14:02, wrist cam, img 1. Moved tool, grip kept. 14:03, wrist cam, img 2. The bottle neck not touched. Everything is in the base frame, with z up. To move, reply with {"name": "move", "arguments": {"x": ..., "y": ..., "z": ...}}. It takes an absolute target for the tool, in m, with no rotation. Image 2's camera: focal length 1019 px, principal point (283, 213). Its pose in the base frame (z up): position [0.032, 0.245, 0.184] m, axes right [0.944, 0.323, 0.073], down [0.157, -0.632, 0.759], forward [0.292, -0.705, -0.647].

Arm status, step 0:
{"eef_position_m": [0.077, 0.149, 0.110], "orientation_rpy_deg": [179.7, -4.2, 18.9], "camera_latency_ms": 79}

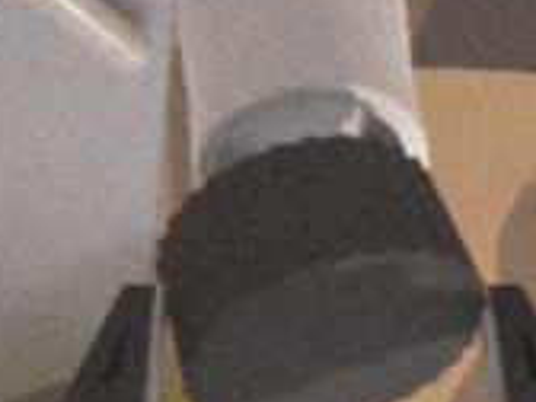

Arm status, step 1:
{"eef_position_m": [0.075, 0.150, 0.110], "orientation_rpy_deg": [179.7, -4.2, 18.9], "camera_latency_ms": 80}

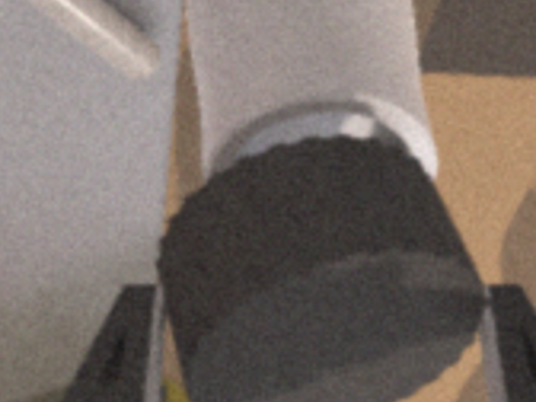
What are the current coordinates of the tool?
[0.075, 0.150, 0.110]
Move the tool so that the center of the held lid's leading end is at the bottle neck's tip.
{"name": "move", "arguments": {"x": 0.080, "y": 0.149, "z": 0.098}}
